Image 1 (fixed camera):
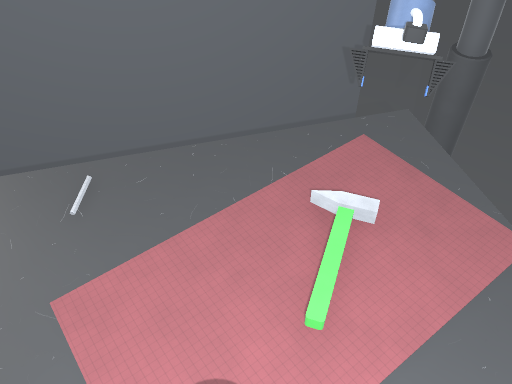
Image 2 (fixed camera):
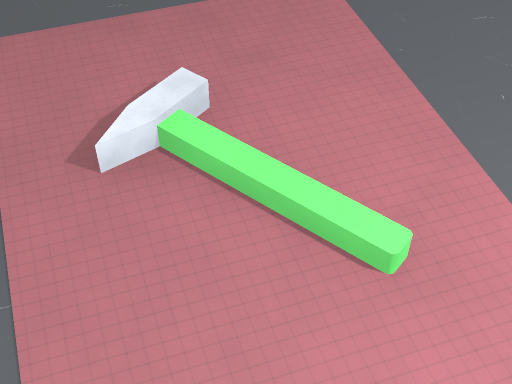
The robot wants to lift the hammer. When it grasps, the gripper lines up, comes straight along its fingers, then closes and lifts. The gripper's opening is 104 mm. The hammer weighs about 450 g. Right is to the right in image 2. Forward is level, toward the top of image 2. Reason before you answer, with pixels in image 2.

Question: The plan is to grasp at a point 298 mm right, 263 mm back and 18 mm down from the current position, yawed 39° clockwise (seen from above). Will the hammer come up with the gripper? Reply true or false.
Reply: Open fingertips: (279, 192) and (453, 156)
Their height above the table: 60 mm
Way in: clear.
Between the pads: nothing. They close 45 mm short of it.
Answer: false
